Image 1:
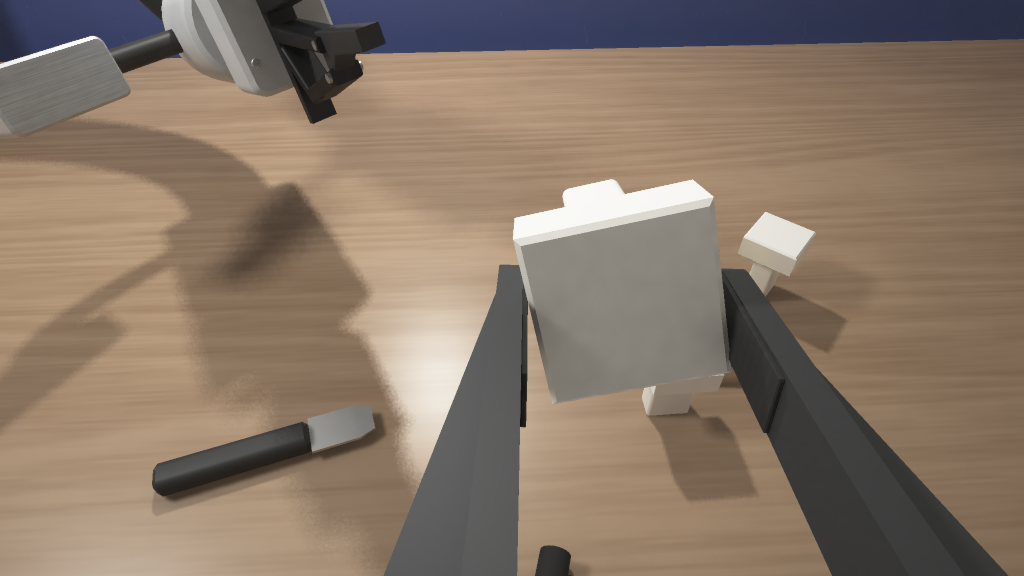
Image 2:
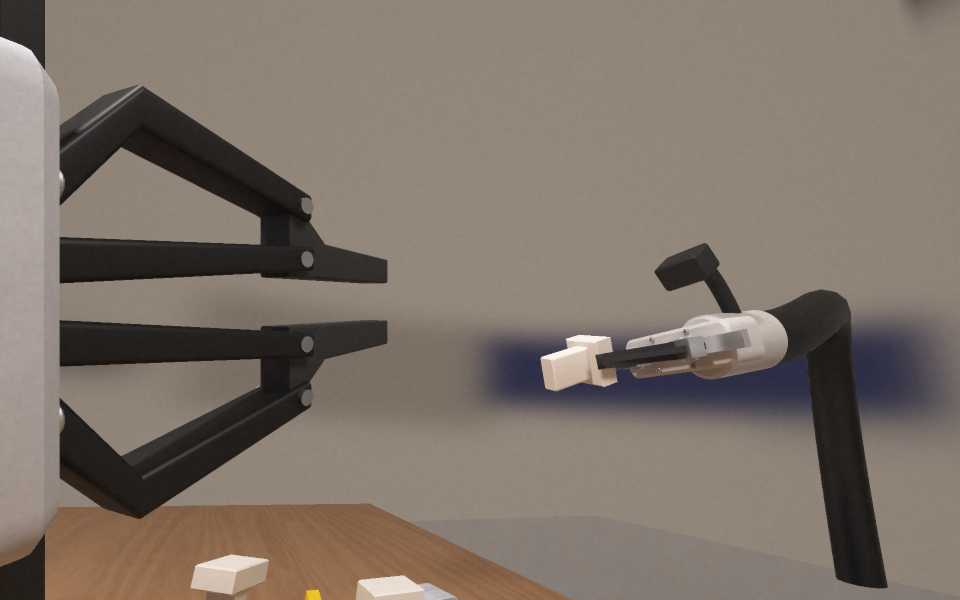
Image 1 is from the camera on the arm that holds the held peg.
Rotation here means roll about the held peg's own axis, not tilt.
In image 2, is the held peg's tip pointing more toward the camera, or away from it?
Toward
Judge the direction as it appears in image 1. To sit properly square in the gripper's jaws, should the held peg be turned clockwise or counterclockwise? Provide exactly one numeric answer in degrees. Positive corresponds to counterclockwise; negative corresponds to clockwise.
-14
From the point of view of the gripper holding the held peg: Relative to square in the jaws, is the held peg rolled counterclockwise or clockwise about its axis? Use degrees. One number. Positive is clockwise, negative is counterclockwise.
-14
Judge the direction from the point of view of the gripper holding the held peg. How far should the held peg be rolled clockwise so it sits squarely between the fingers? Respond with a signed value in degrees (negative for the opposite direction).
14
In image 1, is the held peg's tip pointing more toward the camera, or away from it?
Away
